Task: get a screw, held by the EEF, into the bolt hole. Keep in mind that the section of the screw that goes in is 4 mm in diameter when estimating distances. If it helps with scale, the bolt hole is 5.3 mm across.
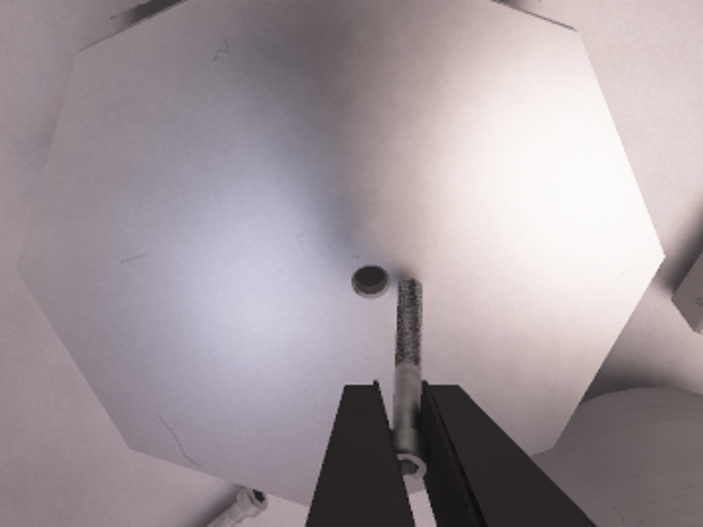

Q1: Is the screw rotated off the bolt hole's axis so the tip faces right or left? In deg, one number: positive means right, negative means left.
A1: 9
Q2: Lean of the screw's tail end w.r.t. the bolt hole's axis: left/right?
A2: Left
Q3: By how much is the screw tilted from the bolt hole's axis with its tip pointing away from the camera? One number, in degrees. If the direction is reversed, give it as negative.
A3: -11
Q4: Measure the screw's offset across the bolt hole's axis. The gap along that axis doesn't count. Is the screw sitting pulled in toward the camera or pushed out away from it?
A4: Pushed out away from the camera, 1.4 mm.
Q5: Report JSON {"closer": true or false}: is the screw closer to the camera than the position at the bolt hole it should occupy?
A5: {"closer": false}
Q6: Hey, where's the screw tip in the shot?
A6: (410, 286)
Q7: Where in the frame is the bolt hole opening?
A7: (370, 282)
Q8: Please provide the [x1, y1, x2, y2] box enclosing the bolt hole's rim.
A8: [354, 267, 387, 296]
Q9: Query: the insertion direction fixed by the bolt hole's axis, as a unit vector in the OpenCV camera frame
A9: [0.07, -0.32, 0.95]
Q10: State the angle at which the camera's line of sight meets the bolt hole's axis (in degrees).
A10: 32
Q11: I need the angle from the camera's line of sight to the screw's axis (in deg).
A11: 43
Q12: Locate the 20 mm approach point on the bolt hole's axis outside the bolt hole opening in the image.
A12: (379, 357)
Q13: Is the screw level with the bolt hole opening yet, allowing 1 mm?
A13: Yes
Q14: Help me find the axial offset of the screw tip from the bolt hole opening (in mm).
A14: 0.6
